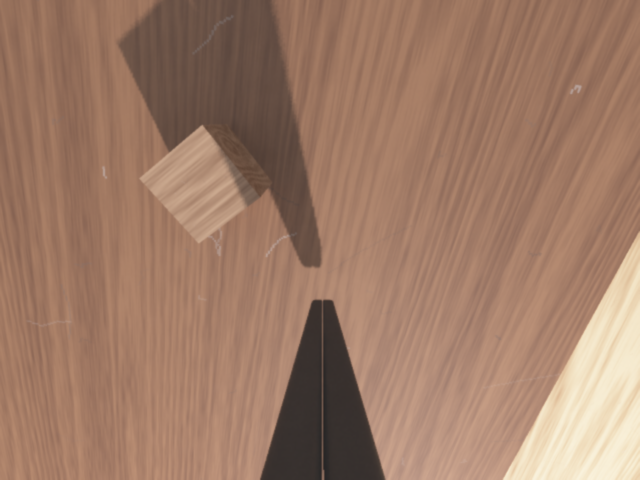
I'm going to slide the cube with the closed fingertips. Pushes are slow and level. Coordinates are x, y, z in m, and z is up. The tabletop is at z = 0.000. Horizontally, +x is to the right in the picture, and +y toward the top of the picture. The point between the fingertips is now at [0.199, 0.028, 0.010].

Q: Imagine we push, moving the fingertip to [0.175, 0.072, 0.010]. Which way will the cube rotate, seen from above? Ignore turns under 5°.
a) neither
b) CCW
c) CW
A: b

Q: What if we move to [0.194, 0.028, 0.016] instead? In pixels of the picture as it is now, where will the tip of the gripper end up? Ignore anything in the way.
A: [306, 315]

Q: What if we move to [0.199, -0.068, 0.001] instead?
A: [322, 464]
